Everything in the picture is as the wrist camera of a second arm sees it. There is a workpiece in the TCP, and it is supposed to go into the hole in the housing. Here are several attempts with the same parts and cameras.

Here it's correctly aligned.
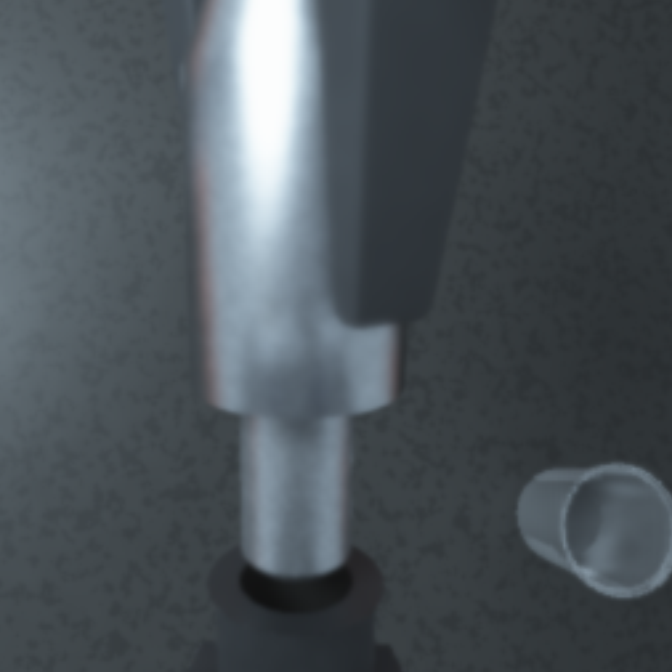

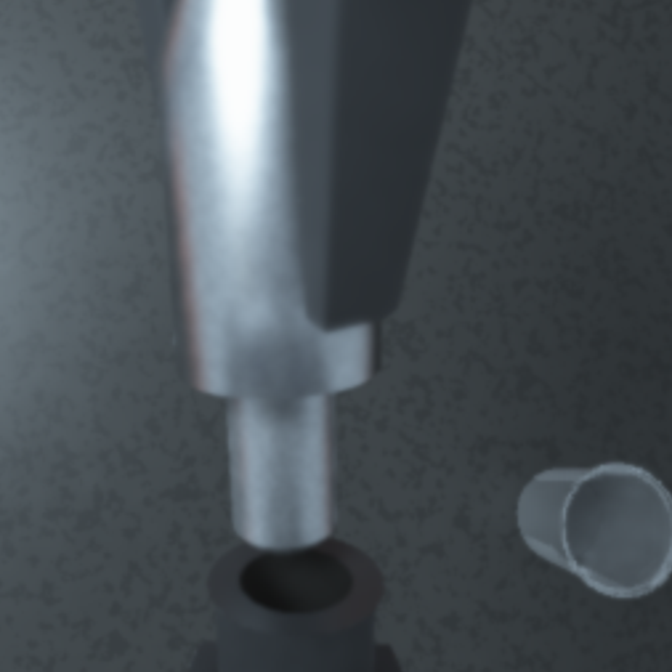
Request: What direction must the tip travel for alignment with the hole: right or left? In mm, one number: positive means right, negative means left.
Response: 1

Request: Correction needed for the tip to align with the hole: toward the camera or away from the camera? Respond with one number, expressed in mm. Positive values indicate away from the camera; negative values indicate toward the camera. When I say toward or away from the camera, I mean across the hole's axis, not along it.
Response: -3
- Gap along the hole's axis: 2 mm

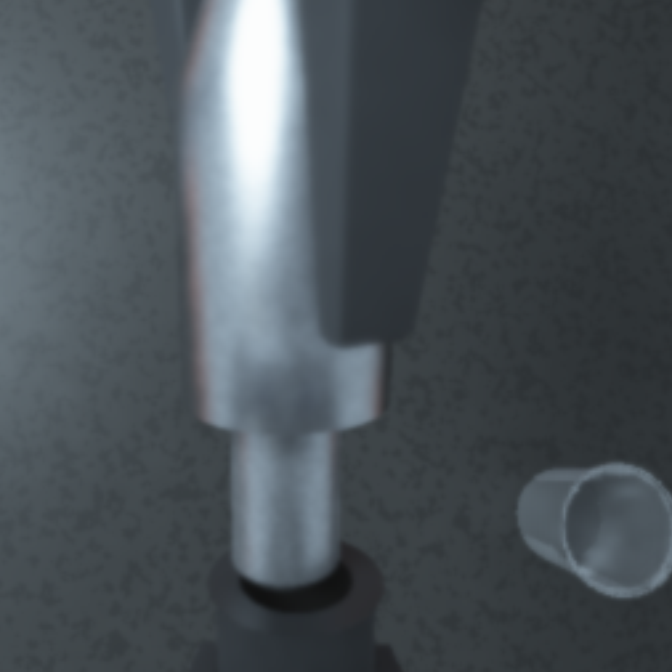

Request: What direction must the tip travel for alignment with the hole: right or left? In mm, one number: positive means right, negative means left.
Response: 1

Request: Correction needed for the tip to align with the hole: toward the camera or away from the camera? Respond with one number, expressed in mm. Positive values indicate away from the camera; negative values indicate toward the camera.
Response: -1
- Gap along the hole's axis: 0 mm

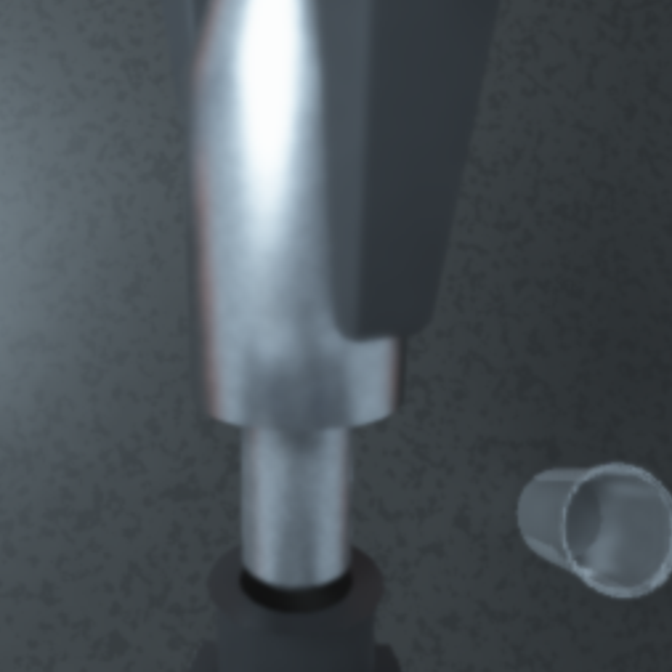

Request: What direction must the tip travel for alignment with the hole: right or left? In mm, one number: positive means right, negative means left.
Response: 0

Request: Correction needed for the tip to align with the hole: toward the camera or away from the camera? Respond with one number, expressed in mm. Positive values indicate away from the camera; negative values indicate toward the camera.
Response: 0
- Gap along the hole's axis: 1 mm

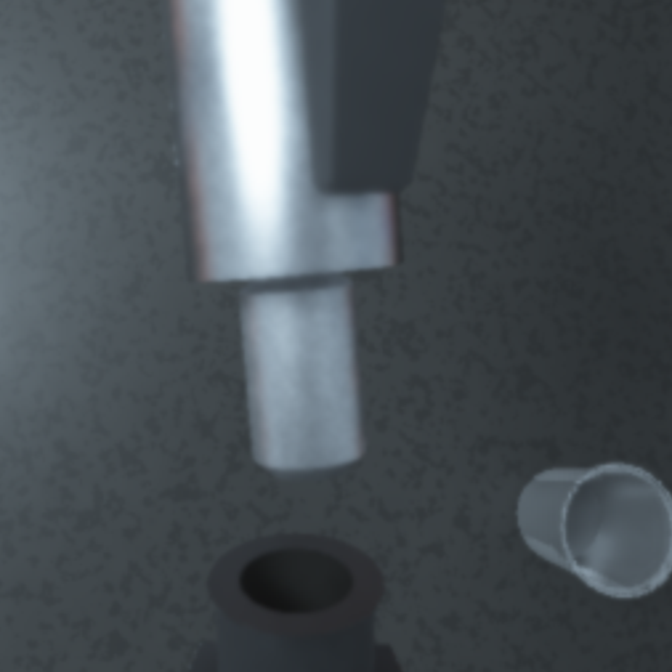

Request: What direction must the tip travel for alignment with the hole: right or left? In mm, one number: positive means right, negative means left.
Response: -1

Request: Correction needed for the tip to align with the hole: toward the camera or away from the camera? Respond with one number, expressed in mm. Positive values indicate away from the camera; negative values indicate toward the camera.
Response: 1
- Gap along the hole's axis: 9 mm

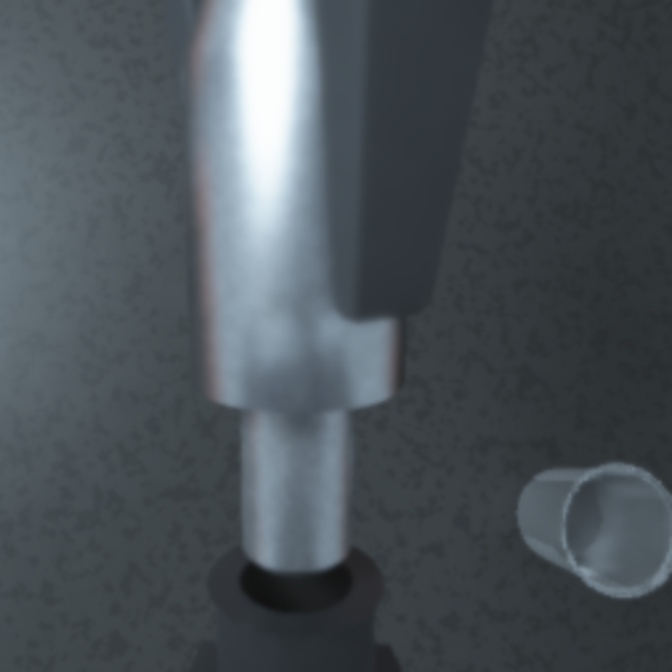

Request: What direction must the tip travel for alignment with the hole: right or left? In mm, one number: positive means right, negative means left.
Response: 0

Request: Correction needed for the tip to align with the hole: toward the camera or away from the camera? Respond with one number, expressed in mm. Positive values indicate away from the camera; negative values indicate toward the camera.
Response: 0
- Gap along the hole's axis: 2 mm

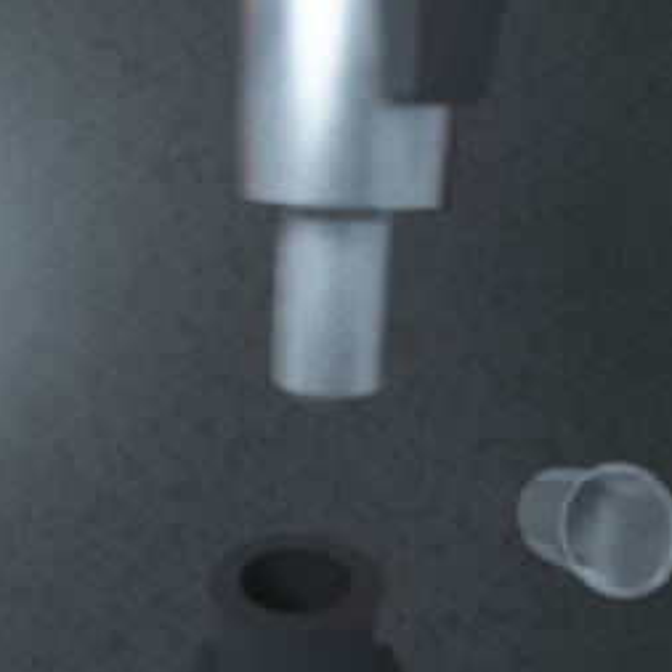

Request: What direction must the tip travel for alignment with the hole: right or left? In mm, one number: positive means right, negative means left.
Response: -2

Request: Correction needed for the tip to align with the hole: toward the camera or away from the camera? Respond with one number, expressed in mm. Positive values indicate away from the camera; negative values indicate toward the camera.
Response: -1
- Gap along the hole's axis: 14 mm

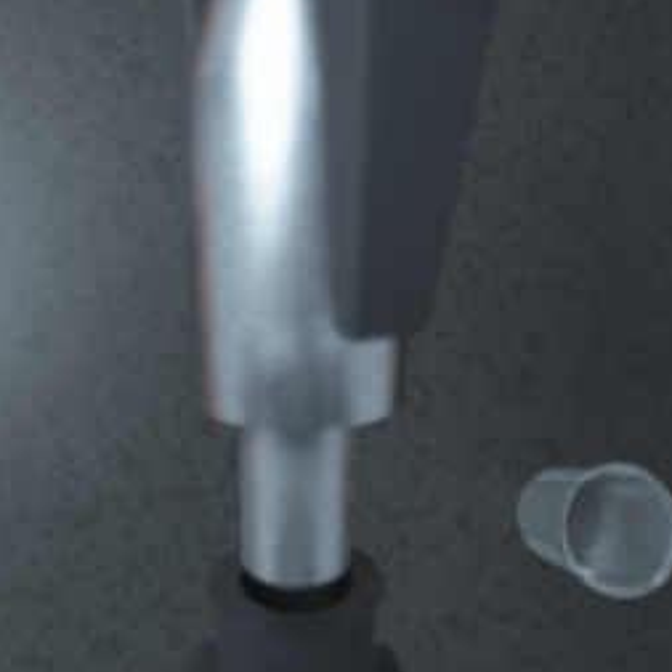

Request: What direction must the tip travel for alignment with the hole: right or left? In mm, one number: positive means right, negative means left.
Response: 0

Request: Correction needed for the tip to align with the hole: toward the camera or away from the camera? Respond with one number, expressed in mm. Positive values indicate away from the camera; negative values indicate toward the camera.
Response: 0
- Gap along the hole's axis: 1 mm
